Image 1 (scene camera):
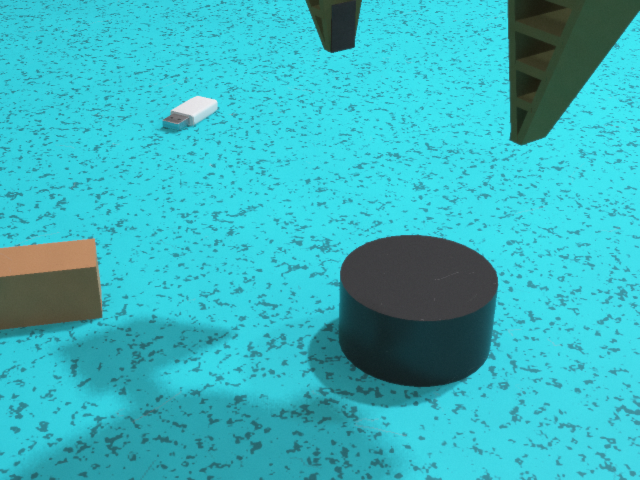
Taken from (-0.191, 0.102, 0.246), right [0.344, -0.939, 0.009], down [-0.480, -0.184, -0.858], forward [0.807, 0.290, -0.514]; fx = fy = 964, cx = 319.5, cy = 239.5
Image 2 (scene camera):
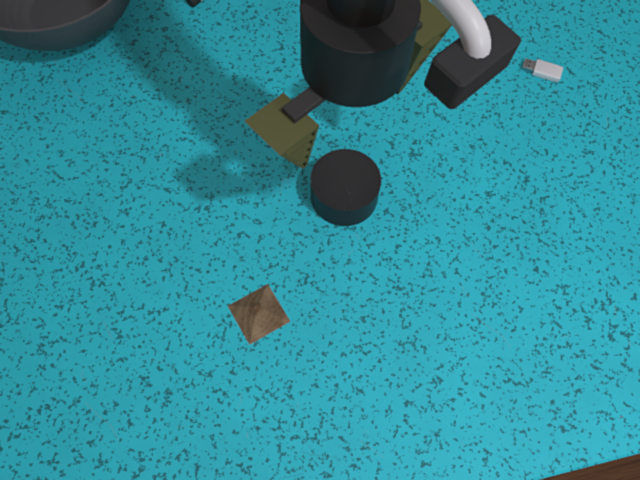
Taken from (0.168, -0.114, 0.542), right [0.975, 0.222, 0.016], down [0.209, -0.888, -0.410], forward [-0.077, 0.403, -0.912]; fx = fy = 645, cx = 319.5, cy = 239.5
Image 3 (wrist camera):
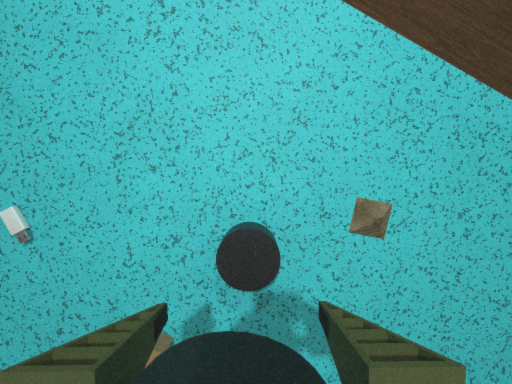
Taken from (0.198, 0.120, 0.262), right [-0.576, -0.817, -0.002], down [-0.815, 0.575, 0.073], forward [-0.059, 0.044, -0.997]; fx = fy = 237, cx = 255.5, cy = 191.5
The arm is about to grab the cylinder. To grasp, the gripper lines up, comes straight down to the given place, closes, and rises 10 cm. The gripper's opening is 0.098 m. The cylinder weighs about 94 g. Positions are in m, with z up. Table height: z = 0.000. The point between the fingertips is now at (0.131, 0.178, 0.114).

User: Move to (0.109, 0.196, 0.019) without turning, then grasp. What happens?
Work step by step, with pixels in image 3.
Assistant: Open fingertips: (199, 286) and (292, 285)
Their height above the table: 0.019 m
Way in: clear.
The fingers overlap it by 0.013 m from their tips.
They only catch its edge, so the first finger pushes it aside.
Answer: A finger catches its edge, and pushes it aside.
